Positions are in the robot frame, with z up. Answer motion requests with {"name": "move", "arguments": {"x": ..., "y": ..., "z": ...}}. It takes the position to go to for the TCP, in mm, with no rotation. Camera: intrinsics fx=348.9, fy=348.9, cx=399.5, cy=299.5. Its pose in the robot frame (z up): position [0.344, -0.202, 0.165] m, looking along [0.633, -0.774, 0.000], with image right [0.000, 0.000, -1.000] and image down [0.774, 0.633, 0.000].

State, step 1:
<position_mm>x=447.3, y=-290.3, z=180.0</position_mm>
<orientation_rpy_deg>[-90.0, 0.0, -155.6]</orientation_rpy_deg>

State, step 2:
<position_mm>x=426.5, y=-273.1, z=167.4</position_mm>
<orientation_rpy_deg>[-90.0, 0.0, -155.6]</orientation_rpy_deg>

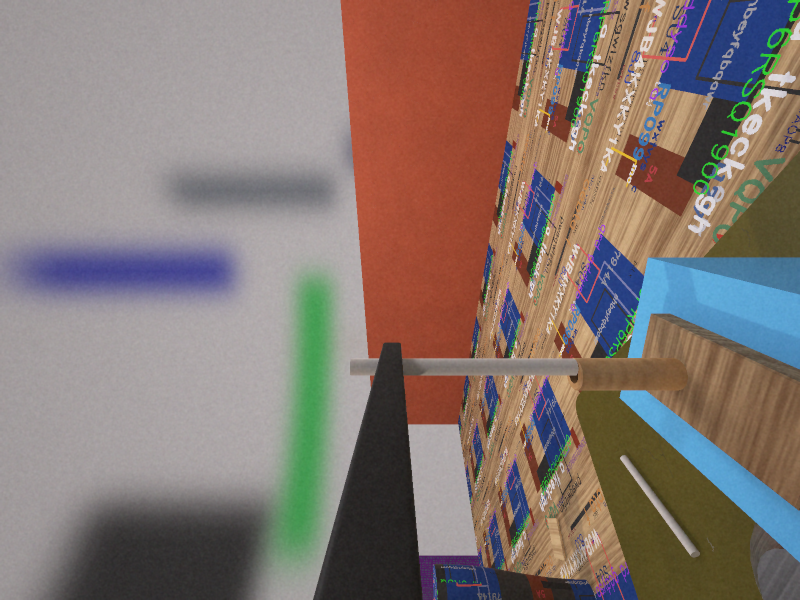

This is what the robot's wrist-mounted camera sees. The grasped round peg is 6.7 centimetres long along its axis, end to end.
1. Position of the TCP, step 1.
x=447.3, y=-290.3, z=180.0
